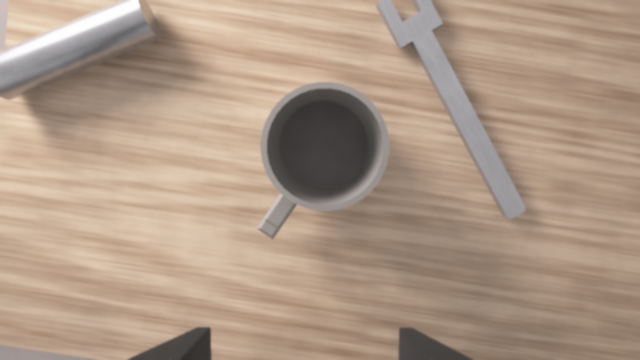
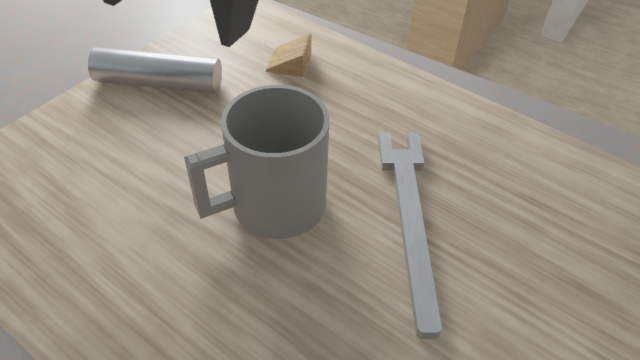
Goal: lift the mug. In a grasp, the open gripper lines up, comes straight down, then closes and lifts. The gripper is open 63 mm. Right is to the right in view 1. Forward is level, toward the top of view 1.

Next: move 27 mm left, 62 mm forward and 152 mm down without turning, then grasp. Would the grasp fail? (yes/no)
no

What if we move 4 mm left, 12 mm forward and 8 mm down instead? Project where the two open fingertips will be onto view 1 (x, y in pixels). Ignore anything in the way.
(204, 307) and (383, 307)

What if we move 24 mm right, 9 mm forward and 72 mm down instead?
(294, 264) and (422, 264)

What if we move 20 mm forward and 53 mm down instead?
(238, 251) and (378, 251)

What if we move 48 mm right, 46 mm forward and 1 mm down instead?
(353, 214) and (544, 214)

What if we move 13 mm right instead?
(248, 349) and (436, 349)
